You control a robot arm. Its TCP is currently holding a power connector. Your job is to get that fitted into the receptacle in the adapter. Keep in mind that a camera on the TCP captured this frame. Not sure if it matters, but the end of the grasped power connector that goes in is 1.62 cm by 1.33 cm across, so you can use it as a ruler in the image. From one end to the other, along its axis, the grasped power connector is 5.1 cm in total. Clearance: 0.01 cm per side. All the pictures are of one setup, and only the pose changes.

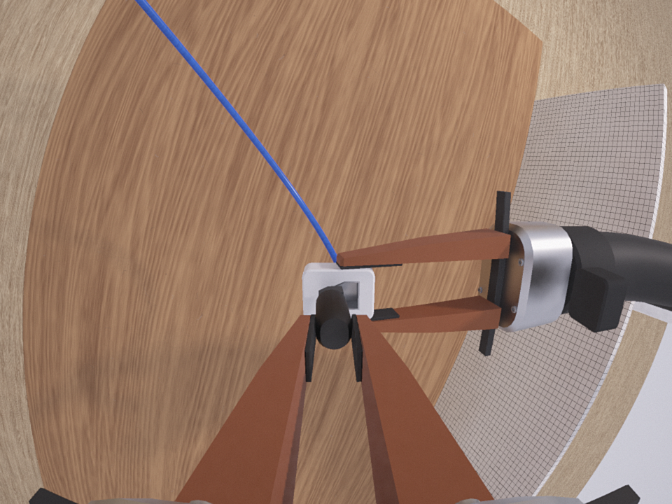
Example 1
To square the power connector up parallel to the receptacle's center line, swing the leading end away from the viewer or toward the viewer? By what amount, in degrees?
toward, 4°
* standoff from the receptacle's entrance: 6 mm

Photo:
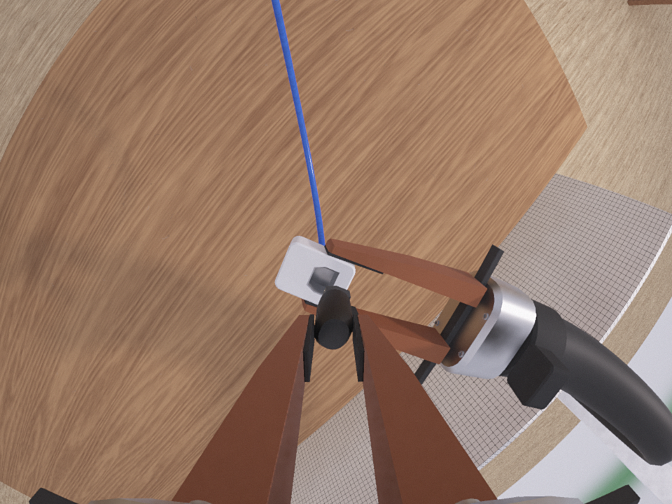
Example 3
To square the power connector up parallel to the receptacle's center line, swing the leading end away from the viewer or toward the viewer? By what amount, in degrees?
toward, 7°
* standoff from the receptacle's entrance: 12 mm

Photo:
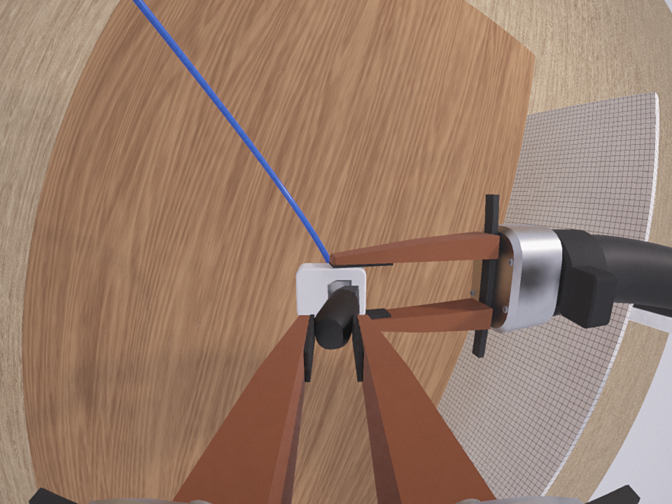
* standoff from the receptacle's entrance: 12 mm

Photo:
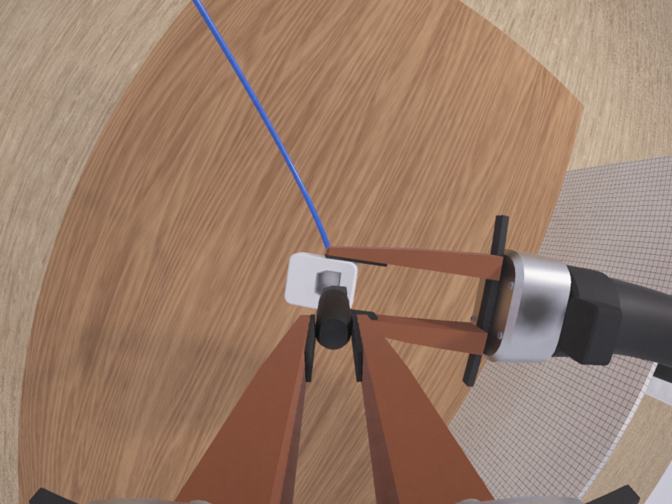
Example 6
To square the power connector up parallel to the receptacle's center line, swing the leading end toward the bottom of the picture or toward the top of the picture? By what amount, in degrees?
down, 7°
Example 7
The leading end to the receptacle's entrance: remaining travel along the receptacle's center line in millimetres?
Can't tell exactly from nearly end-on: probably 5 to 27 mm. A side view would help.

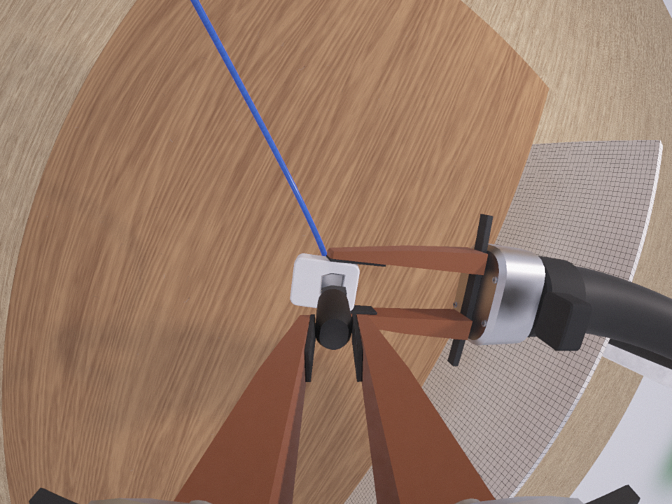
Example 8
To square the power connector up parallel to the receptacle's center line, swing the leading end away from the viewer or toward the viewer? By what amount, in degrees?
0°
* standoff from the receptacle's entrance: 26 mm

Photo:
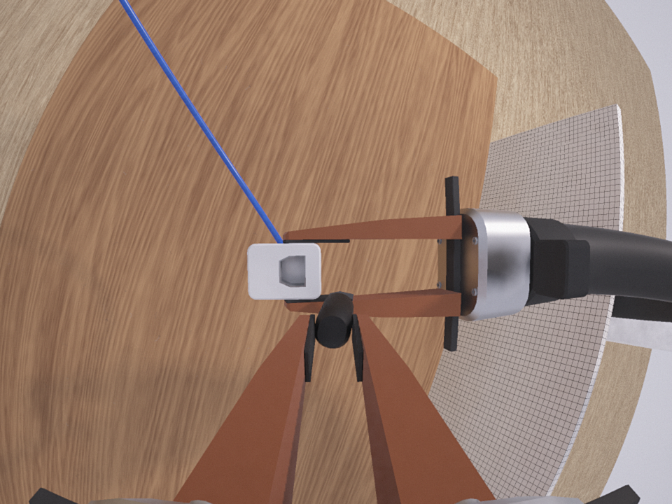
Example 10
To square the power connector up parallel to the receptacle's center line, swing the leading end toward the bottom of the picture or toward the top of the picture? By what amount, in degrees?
down, 3°
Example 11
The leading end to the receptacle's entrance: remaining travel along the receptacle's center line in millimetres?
Can't tell exactly from nearly end-on: probably 0 to 14 mm. A side view would help.

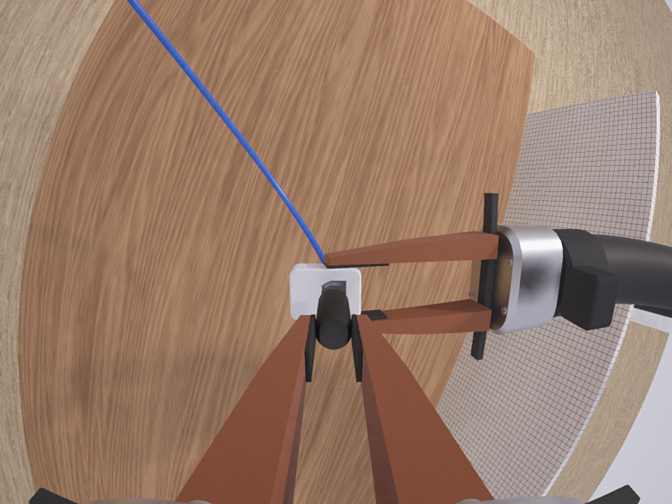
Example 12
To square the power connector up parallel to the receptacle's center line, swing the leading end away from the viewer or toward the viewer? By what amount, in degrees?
0°
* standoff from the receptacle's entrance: 7 mm

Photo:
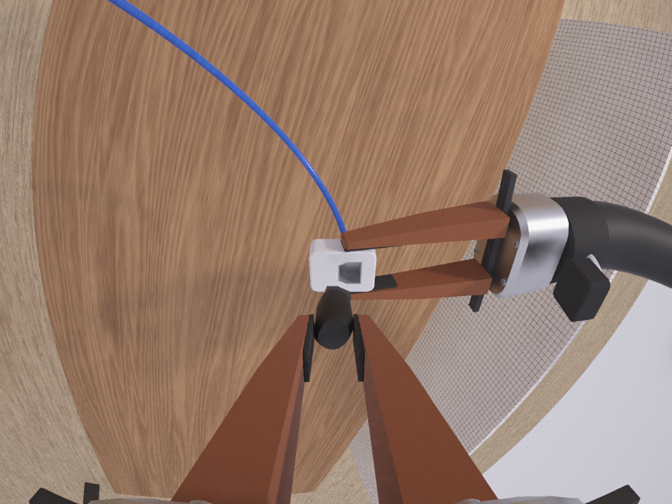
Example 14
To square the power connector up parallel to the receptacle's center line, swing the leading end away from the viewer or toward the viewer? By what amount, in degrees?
toward, 24°
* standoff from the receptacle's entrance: 29 mm
